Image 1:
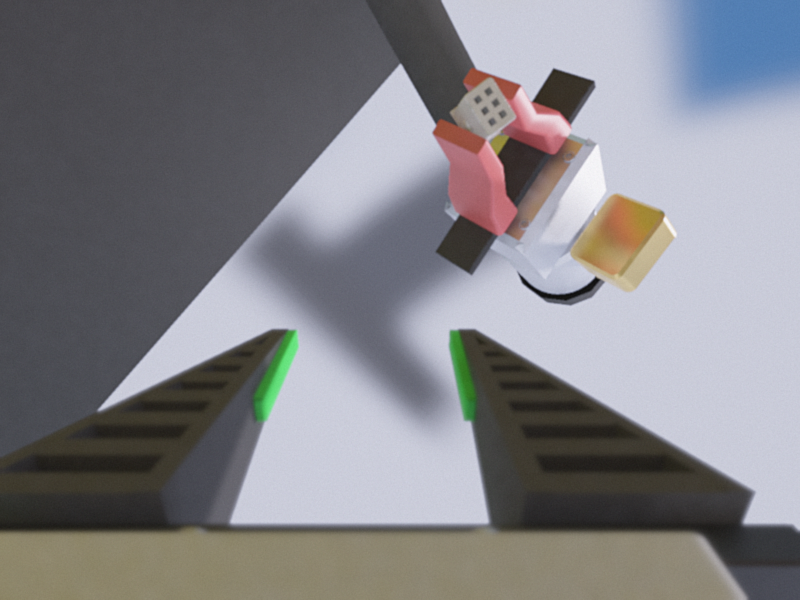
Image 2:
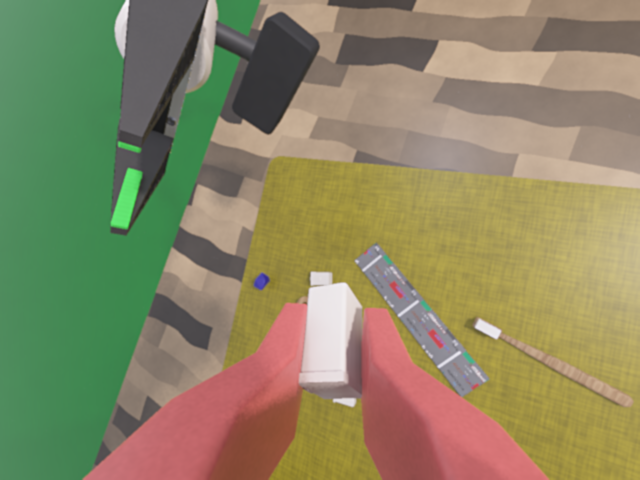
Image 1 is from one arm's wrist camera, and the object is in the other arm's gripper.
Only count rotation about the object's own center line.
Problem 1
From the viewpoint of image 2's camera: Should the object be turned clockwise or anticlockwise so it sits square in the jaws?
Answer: Clockwise

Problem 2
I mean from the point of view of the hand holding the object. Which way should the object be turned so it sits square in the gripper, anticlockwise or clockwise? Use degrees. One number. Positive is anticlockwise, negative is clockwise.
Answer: -22

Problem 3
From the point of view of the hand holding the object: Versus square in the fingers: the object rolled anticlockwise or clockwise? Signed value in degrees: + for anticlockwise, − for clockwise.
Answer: 22

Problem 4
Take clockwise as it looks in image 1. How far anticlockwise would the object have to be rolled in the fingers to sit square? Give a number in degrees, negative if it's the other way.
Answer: 22

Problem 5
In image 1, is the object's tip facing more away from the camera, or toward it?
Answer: Toward

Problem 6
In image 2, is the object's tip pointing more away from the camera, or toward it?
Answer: Away
